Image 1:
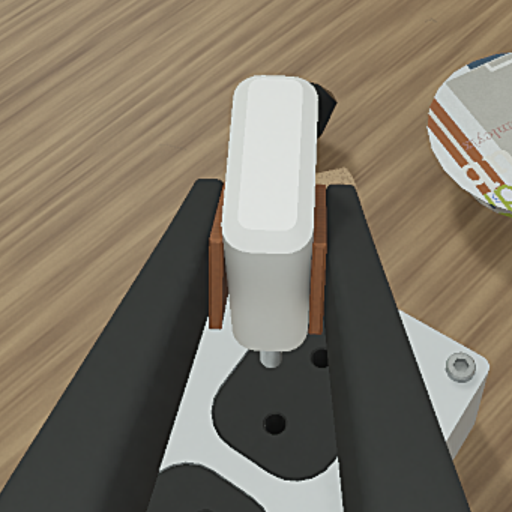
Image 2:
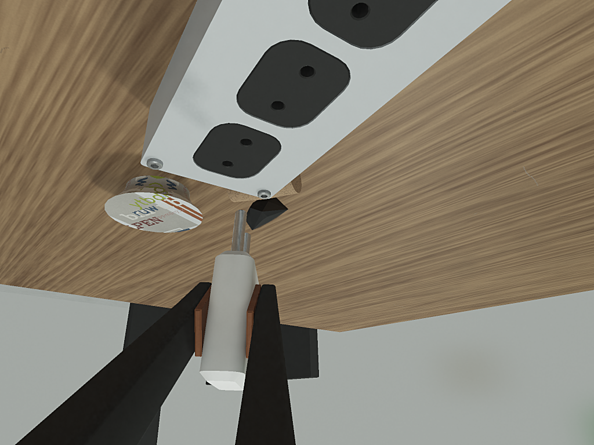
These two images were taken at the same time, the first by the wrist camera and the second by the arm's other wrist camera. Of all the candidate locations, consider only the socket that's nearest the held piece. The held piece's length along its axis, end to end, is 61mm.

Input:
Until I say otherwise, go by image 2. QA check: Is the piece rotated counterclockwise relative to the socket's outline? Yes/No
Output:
Yes
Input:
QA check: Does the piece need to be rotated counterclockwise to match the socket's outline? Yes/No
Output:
No
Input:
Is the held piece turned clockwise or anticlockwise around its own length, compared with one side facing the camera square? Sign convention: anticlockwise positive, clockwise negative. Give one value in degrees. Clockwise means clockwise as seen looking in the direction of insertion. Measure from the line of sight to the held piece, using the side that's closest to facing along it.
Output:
8.4
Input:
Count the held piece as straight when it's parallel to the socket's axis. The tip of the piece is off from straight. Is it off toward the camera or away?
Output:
away
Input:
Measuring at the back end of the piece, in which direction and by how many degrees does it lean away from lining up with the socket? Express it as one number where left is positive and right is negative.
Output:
+3.4°
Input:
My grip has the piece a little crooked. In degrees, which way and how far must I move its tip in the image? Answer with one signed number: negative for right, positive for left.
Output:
3.4°
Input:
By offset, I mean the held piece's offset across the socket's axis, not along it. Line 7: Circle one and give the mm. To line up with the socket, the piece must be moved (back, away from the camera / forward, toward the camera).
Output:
Forward, toward the camera, 1.3 mm
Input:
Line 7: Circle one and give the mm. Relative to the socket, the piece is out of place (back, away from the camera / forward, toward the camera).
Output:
Back, away from the camera, 1.3 mm
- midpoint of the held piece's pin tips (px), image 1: [273, 313]
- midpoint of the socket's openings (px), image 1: [299, 390]
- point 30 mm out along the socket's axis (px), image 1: [294, 328]
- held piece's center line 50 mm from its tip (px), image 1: [272, 187]
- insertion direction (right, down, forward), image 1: [0.05, 0.62, 0.78]
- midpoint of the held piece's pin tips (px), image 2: [243, 223]
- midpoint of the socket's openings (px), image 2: [236, 154]
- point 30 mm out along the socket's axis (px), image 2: [233, 216]
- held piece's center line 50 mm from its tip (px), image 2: [230, 351]
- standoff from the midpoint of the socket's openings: 32.2 mm
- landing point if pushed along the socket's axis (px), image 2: [246, 156]
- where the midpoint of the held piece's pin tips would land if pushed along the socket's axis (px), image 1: [281, 381]
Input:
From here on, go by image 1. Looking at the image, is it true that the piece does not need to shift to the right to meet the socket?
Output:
No
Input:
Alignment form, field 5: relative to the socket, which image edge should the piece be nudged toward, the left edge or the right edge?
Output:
Right edge
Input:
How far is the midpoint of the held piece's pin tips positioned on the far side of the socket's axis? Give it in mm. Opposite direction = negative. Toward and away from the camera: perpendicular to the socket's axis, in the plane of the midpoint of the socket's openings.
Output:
2.4
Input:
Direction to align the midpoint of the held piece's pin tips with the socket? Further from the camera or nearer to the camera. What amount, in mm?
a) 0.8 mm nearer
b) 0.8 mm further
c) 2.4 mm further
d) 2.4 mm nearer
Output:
d
